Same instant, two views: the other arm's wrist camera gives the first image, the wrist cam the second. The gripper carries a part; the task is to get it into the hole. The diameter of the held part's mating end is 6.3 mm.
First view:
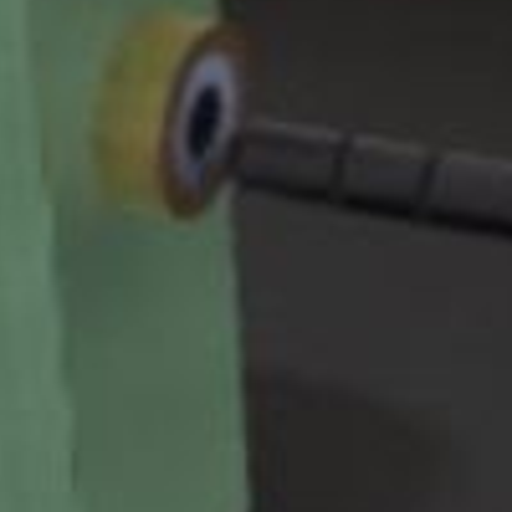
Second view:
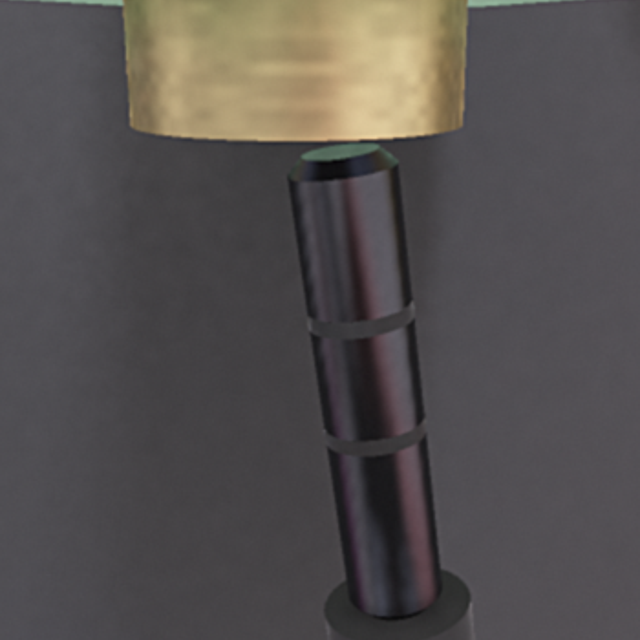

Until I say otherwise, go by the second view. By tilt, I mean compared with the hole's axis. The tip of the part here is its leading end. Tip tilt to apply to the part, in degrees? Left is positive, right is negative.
-7.6°

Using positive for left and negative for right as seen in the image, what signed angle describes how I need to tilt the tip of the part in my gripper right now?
-7.6°

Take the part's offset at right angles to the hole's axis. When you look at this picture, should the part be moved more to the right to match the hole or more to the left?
left

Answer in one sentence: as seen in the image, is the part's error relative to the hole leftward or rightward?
Its error is rightward.

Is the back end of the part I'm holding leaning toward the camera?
No.

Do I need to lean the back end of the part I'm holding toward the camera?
Yes.

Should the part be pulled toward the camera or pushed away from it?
pulled
